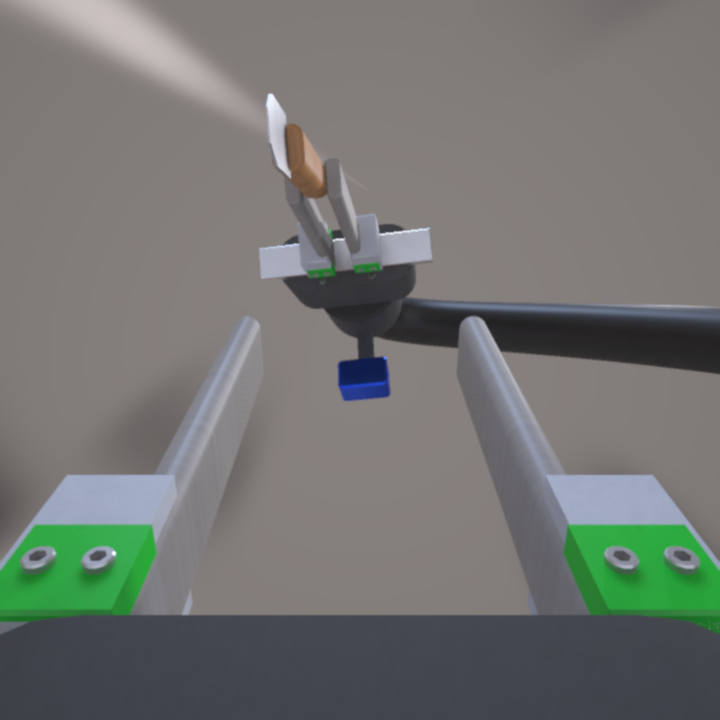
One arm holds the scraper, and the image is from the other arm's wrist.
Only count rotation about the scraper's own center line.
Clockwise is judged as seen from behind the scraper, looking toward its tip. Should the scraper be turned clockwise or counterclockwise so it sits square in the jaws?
clockwise

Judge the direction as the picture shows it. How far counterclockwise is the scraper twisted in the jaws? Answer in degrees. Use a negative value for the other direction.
-2.4

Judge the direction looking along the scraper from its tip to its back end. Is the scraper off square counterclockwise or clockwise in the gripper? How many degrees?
clockwise, 2.4 degrees
